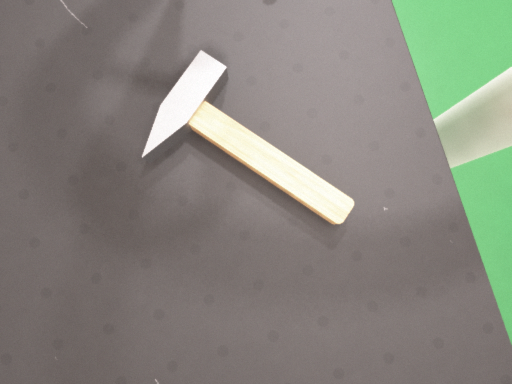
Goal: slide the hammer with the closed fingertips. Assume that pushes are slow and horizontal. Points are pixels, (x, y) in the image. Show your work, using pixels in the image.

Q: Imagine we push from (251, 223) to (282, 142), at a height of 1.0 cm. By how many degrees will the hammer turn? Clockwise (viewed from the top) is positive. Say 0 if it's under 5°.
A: Center of mass: (195, 108)
Looking along the push, its line passes 8.7 cm right of the center of mass.
Pushing on the right turns it counterclockwise.
Answer: -25
